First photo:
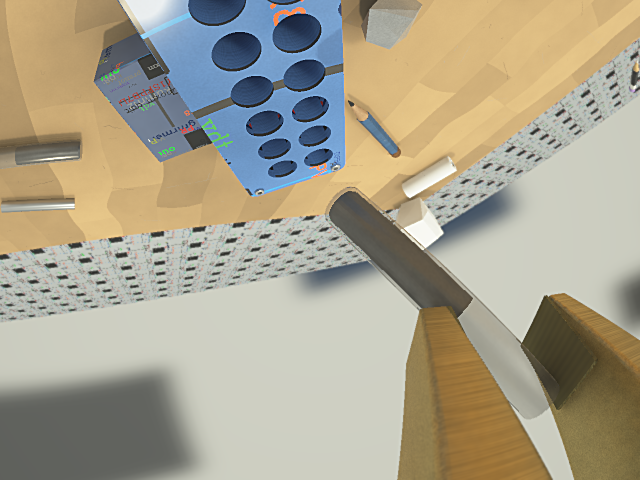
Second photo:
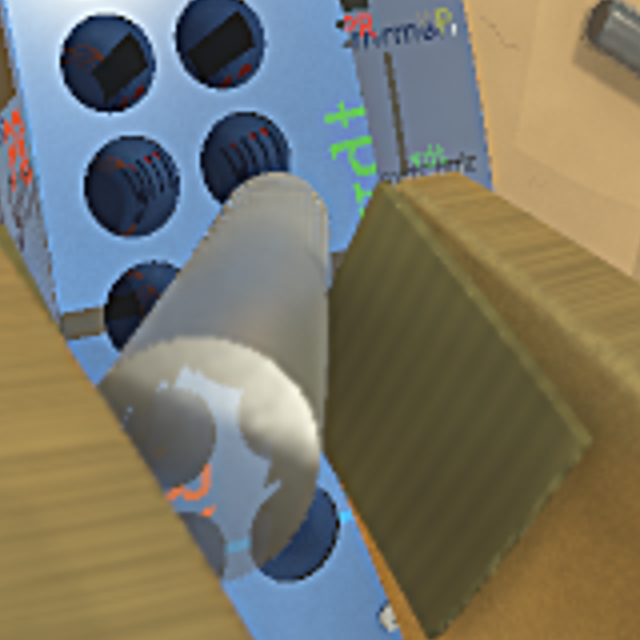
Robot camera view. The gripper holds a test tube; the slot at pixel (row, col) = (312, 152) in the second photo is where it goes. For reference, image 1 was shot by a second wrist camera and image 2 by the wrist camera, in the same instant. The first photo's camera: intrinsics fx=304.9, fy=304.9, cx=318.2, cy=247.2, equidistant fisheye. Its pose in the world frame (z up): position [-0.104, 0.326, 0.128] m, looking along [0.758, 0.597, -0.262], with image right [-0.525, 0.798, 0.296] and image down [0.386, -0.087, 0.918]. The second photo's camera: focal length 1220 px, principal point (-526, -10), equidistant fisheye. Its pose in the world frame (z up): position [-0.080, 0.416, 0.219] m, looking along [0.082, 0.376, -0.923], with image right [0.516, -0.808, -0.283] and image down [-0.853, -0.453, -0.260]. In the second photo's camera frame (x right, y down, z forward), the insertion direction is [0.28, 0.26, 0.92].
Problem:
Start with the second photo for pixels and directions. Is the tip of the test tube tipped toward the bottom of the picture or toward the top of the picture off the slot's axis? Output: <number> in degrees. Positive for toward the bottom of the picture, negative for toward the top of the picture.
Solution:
-9

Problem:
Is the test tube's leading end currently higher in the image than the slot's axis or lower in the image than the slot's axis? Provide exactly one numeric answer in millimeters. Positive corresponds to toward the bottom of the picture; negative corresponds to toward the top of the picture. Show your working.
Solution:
Tip at (274, 231), slot at (152, 312)
Gap along the axis ≈ 41.9 mm
Pushed straight in, it lands at (167, 255)
Its miss has a component of 55.7 px toward the top of the picture
Scale that way ≈ 7.57 px/mm
Offset = 55.7 / 7.57 = 7.4 mm
=> -7.4

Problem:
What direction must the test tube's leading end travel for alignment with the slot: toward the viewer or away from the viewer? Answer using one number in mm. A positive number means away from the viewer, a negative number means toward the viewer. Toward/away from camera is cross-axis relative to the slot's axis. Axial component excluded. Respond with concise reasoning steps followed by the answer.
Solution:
The second photo: tip at (274, 231), slot at (152, 312)
The first photo: tip at (339, 203), slot at (304, 76)
Let g be the gap along the axis, d the offset away from the second photo's camera, and s the offset downward in the second photo
s ≈ -7.4 mm
In the second photo it looks 12.8 mm out along the axis: 0.26 g + 0.96 d + 0.08 s = 12.8
In the first photo it looks 33.6 mm out along the axis: 0.69 g - 0.19 d - 0.7 s = 33.6
Solving: g = 41.9 mm, d = 2.6 mm
=> -2.6

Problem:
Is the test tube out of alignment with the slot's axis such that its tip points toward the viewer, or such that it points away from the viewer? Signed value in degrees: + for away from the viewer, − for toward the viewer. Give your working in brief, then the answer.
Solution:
Tip at (274, 231)
50 mm back along its center line: (236, 347)
If it were straight, that would be at (529, 164)
The difference has a component of 277.1 px toward the viewer
At about 13.6 px/mm, that's 277.1 / 13.6 = 20.4 mm
Its back end leans asin(20.4 / 50) = 24° that way, so its tip points away from the viewer
=> 24
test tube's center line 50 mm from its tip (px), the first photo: (482, 339)
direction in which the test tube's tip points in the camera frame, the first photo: [-0.65, -0.66, 0.36]
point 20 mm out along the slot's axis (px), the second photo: (195, 311)
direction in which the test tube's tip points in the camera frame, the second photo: [0.64, 0.04, 0.77]
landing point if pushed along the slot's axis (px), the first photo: (297, 93)
